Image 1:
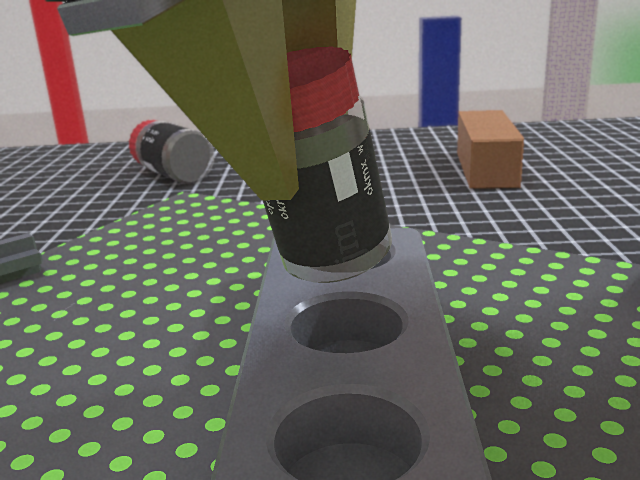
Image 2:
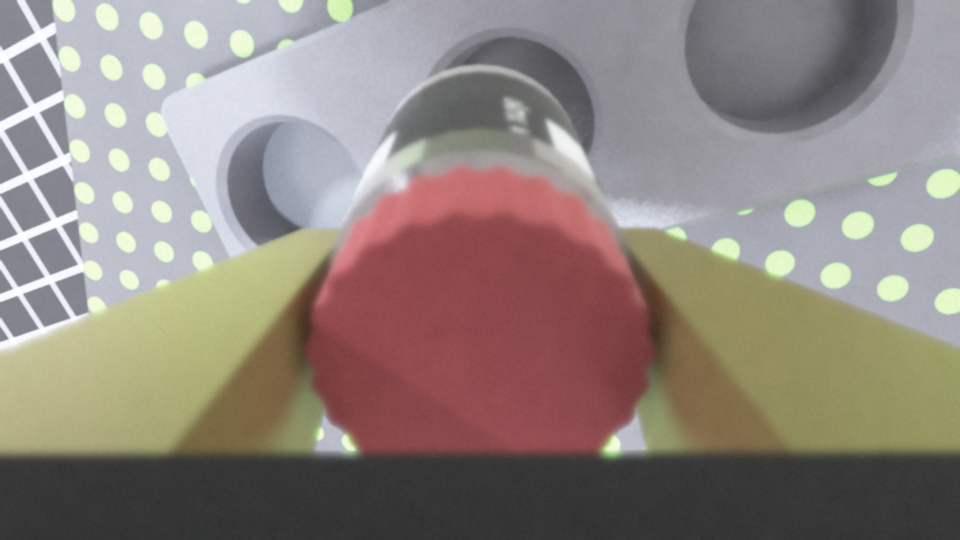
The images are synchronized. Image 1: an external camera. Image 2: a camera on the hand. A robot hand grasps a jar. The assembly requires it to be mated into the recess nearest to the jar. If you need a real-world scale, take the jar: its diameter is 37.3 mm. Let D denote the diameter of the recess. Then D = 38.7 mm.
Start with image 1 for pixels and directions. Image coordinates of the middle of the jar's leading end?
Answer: (337, 252)

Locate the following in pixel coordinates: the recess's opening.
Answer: (346, 319)

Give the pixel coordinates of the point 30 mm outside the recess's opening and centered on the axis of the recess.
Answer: (343, 239)

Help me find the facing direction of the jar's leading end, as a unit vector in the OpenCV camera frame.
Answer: [0.23, 0.83, 0.51]

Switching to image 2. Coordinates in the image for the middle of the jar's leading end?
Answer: (479, 163)

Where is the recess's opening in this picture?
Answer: (507, 128)

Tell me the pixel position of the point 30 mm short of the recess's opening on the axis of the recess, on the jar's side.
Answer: (478, 157)

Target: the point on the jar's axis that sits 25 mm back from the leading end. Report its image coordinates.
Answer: (480, 216)

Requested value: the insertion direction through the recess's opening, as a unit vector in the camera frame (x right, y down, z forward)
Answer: [0.21, -0.38, 0.90]

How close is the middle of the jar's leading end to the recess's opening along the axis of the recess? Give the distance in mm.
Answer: 24.6 mm

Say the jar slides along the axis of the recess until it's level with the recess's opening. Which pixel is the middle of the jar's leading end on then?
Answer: (503, 139)

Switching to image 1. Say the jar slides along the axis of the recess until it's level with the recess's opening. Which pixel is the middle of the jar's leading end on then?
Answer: (340, 317)

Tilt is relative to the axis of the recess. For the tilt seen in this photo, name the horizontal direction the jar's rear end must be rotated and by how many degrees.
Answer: Right, 10°

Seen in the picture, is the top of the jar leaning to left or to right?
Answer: left

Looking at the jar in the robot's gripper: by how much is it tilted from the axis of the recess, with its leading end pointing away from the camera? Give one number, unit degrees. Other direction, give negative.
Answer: 9

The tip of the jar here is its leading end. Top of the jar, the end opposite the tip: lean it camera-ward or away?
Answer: Away

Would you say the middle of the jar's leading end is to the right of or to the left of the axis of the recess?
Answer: left

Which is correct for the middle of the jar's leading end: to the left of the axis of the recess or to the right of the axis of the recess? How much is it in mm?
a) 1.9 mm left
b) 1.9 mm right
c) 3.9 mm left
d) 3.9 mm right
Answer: a

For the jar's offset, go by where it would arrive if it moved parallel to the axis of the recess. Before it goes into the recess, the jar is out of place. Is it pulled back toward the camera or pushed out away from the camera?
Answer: Pushed out

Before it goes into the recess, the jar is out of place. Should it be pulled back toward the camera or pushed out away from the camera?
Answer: Pulled back

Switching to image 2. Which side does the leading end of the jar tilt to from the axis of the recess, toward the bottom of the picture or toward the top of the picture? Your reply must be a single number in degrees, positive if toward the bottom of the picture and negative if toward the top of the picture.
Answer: -6

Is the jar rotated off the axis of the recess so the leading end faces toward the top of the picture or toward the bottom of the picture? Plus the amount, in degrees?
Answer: 6° up

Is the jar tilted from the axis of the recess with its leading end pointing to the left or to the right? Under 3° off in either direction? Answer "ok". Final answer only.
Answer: left
